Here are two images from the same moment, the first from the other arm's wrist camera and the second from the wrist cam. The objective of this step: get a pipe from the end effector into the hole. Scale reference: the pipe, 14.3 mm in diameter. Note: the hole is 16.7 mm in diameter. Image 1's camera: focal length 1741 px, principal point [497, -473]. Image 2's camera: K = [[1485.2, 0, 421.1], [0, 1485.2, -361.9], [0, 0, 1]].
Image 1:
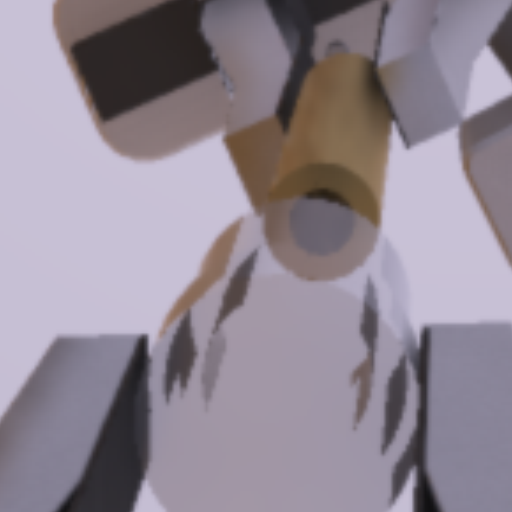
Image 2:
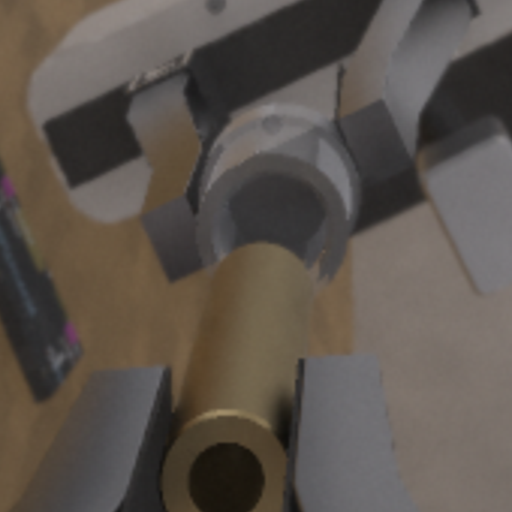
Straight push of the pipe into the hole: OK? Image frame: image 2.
Yes. It's lined up and straight, so push it straight in.
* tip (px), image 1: [321, 222]
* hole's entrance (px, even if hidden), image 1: [301, 310]
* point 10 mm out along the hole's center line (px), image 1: [309, 272]
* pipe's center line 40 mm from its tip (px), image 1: [343, 119]
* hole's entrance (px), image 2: [272, 231]
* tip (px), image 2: [260, 295]
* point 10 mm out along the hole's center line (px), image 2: [268, 255]
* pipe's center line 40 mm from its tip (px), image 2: [234, 437]
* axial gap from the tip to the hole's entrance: 26 mm
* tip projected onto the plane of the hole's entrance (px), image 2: [272, 229]
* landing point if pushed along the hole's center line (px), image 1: [302, 313]
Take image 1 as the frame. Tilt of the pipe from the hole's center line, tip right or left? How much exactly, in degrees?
left, 0.1°
